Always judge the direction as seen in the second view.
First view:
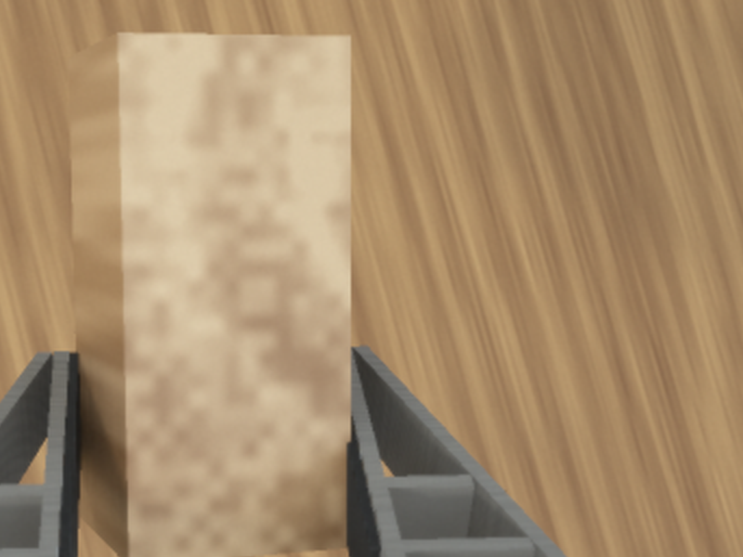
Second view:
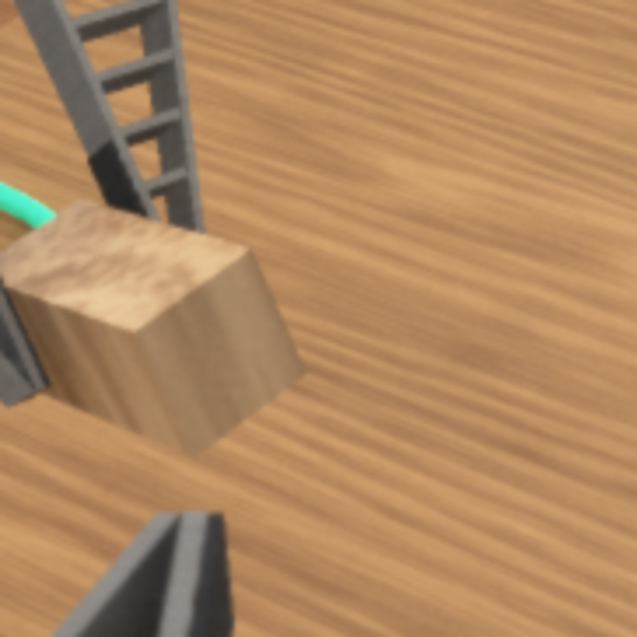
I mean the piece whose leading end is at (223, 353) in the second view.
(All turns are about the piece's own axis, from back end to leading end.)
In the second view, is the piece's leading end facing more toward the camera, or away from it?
Toward
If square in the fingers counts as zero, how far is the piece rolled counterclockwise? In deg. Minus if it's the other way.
14
